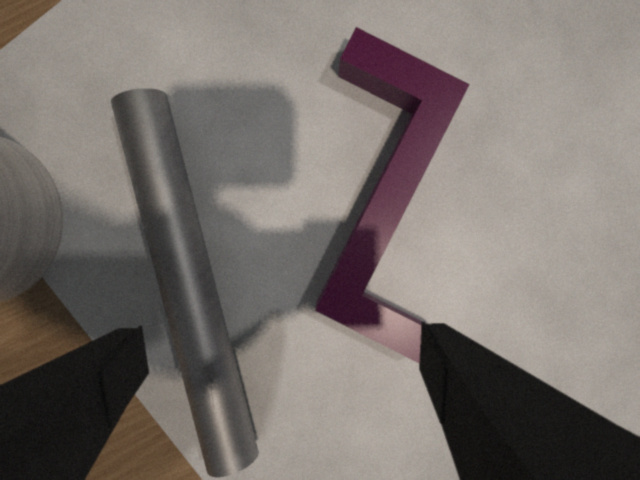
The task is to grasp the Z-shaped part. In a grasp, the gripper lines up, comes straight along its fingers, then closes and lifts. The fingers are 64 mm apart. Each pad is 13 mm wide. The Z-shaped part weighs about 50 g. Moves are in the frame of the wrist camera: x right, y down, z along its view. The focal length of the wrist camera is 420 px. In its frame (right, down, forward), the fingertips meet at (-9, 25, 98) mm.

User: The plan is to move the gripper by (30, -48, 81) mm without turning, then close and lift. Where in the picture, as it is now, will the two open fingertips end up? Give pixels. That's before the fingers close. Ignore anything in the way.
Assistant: (293, 187) and (444, 184)

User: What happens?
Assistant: It's held firmly, and lifts cleanly.
